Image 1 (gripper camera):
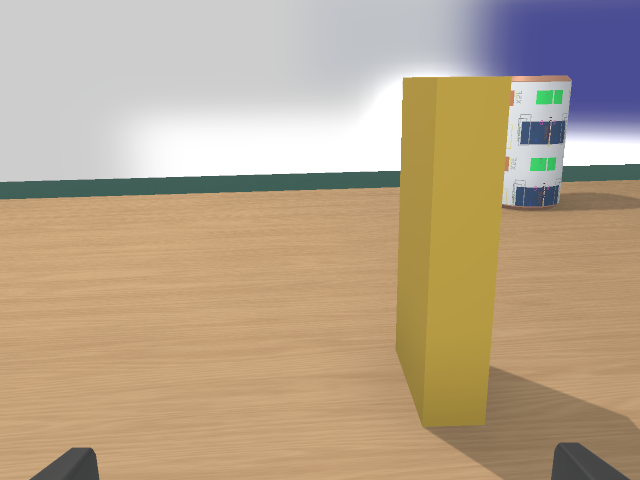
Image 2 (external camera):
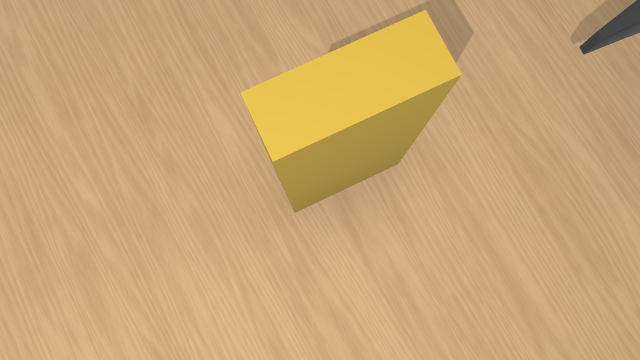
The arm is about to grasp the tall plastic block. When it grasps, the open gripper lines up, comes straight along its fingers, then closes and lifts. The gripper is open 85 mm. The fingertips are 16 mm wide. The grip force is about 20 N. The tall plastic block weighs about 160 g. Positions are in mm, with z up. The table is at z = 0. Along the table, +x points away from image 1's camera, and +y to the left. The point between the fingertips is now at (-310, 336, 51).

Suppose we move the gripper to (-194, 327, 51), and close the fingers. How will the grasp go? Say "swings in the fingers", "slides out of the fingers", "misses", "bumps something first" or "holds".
bumps something first

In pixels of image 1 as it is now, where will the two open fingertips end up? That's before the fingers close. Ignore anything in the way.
(235, 274) and (456, 271)

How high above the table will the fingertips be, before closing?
51 mm

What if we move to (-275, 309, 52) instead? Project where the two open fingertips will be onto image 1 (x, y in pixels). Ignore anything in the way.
(262, 379) and (607, 375)
